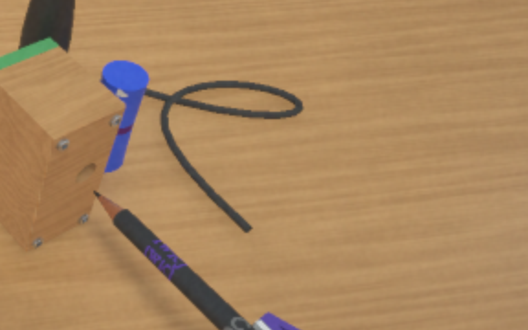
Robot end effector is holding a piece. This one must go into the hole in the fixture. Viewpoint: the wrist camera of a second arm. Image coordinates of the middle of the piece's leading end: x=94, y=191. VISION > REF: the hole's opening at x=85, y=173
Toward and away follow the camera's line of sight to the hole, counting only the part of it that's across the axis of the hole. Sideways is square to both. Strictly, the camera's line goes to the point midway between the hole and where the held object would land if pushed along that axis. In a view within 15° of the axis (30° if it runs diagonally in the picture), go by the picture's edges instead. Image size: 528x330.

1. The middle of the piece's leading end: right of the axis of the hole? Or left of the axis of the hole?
left

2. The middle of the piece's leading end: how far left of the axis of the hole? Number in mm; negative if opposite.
3.1

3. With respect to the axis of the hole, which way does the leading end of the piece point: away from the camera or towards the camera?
away
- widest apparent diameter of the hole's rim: 26 px
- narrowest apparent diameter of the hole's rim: 11 px
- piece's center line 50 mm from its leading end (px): x=168, y=262
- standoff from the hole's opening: 8.0 mm
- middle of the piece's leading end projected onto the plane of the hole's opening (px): x=82, y=179
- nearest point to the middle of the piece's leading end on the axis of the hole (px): x=97, y=185
